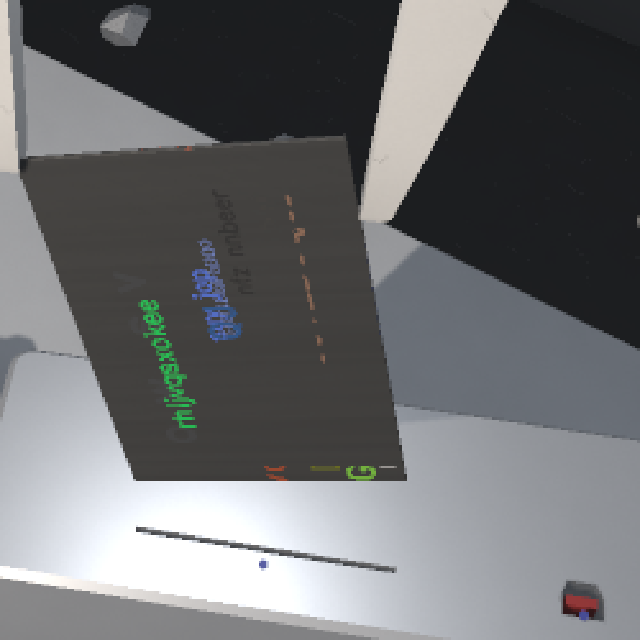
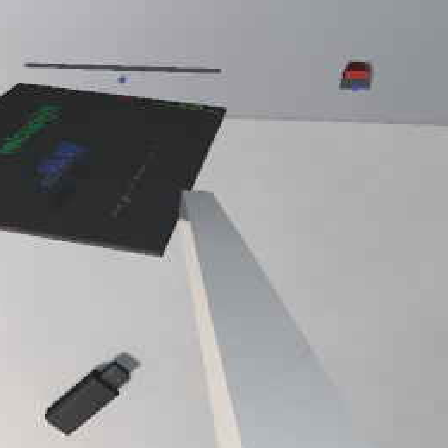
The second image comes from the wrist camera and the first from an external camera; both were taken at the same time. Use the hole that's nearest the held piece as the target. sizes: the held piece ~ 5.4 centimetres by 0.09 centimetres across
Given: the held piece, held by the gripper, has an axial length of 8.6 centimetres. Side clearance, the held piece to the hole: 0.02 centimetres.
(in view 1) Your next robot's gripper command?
Tilt the held piece's rear end 16° right and 5° to the near side, pivoting on its tip. Shift the held piece 2.0 mm right and 1.4 mm to the near side. Then guide it straight in.
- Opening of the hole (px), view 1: (264, 549)
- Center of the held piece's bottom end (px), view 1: (267, 480)
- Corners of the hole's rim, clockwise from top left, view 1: (140, 527), (391, 566), (391, 572), (139, 532)
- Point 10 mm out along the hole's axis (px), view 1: (269, 526)
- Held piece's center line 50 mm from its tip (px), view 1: (218, 304)
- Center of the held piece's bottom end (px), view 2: (119, 96)
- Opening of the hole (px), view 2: (122, 68)
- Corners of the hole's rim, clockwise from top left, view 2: (28, 63), (217, 68), (216, 73), (28, 67)
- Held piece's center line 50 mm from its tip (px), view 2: (63, 159)
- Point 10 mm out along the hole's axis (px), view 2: (124, 81)
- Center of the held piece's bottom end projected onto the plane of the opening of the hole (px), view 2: (116, 62)
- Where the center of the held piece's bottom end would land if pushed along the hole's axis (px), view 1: (256, 541)

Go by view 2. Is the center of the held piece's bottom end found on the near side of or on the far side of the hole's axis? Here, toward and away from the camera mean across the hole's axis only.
Near side

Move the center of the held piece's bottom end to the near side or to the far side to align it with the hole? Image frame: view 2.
Far side
